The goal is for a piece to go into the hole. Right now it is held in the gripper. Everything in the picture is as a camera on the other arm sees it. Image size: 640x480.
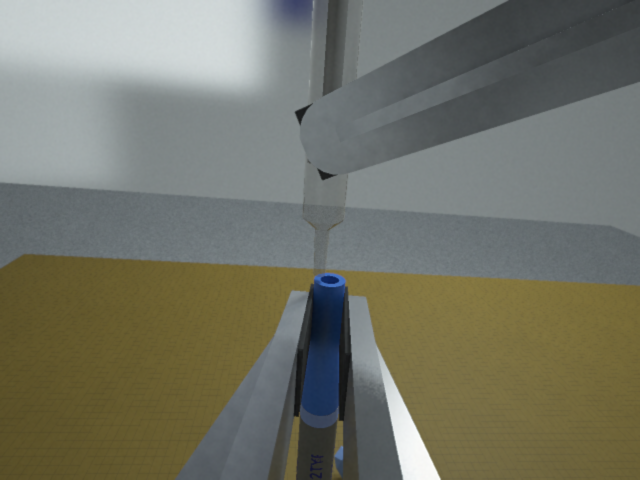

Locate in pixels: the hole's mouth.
[329, 279]

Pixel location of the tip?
[319, 274]

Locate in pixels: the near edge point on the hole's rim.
[329, 284]

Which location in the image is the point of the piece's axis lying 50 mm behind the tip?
[332, 79]

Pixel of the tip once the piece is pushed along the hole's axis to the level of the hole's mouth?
[318, 279]

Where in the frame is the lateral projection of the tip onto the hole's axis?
[330, 274]

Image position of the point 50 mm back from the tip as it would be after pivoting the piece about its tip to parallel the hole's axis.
[332, 79]
